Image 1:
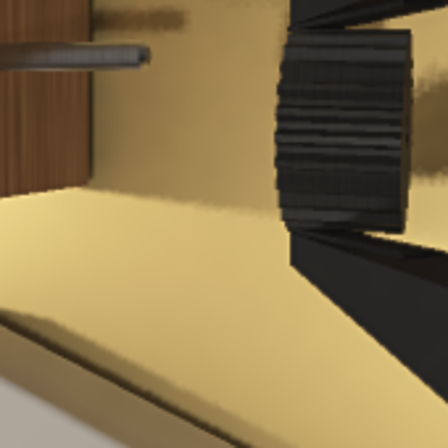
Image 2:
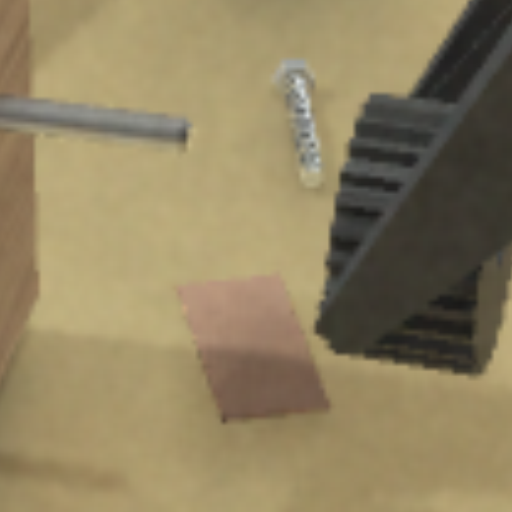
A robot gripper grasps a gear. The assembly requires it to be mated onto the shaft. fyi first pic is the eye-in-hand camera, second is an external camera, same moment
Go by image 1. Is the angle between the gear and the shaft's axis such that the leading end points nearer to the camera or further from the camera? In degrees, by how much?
0°
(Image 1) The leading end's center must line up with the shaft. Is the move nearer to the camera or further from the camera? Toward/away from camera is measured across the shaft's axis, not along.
nearer
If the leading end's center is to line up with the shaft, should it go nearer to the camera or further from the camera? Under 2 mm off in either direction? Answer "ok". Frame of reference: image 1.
ok
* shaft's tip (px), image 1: (148, 55)
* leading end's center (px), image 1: (292, 128)
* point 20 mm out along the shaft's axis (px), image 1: (260, 53)
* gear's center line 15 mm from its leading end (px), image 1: (379, 131)
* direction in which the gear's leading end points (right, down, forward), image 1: [-0.98, -0.03, 0.18]
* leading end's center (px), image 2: (354, 223)
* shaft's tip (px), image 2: (190, 136)
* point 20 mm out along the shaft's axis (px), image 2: (336, 155)
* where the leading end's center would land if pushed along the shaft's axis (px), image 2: (168, 198)
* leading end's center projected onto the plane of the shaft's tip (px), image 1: (151, 128)
